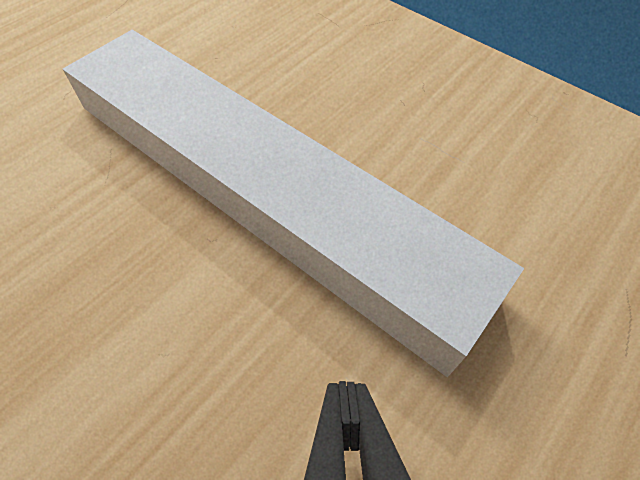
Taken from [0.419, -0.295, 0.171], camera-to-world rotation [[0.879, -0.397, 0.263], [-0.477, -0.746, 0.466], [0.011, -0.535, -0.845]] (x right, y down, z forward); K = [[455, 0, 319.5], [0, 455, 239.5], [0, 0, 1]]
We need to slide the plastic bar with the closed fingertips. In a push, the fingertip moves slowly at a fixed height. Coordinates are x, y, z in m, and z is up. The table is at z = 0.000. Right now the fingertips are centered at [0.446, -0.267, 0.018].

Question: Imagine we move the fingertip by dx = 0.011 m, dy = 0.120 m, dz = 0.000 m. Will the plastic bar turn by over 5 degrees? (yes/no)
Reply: no

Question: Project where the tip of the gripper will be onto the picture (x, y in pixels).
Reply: [235, 145]
